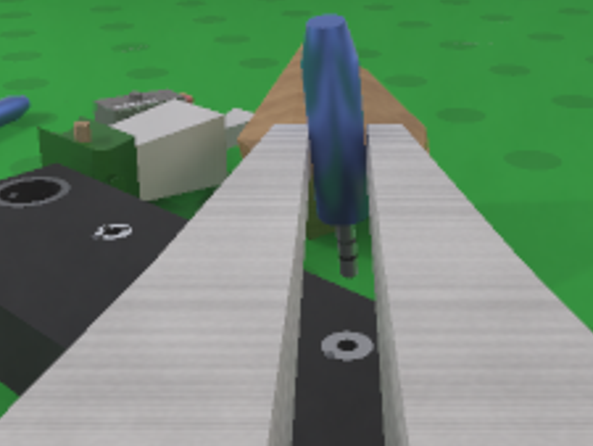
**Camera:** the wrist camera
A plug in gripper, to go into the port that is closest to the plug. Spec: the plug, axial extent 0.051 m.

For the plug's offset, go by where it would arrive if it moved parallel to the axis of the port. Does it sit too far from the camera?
Yes.
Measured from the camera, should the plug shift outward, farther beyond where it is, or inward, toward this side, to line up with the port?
Inward
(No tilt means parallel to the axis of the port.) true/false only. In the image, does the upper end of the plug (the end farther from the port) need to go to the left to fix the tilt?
false
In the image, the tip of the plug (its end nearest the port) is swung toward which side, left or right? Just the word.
right
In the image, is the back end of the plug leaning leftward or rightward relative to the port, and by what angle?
Leftward, 5°
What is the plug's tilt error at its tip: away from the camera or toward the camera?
The tip is off by 8° away from the camera.
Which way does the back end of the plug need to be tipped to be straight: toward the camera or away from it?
The back end needs to be tipped away from the camera.
